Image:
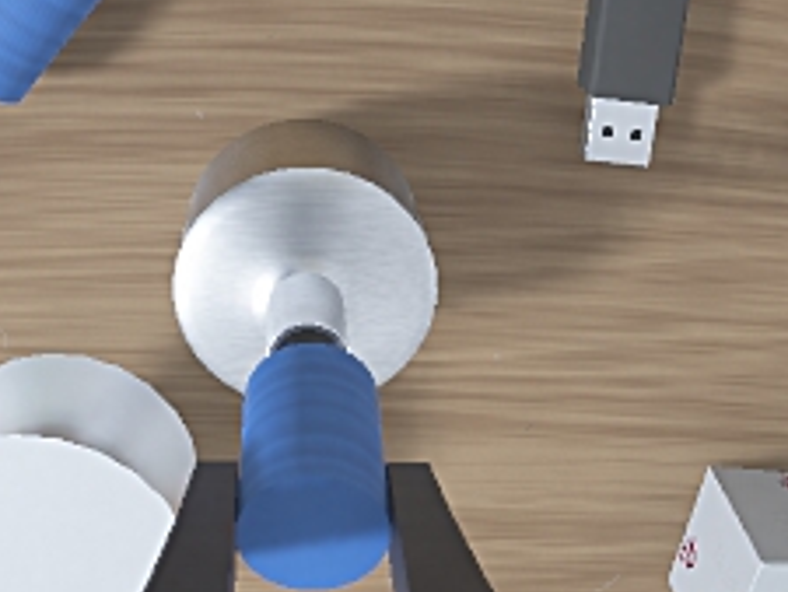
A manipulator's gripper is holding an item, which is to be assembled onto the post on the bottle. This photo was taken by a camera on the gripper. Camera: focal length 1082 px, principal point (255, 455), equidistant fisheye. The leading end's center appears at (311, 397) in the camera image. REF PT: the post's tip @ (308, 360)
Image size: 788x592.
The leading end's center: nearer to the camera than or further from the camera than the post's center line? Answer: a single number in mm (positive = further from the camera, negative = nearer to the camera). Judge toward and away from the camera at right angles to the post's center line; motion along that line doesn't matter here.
0

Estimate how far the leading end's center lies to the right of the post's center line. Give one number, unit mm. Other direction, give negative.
0

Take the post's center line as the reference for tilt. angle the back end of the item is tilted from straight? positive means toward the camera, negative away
-5.6°

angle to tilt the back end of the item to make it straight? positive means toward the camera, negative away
+5.6°

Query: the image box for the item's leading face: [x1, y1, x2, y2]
[245, 341, 377, 449]

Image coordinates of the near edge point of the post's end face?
(306, 322)

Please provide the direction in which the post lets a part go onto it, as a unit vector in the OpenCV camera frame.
[0.02, -0.54, 0.84]

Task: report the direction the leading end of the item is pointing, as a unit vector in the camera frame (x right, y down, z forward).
[0.03, -0.62, 0.78]

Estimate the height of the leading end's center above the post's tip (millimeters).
11 mm

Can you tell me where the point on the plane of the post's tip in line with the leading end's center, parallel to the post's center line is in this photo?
(309, 359)
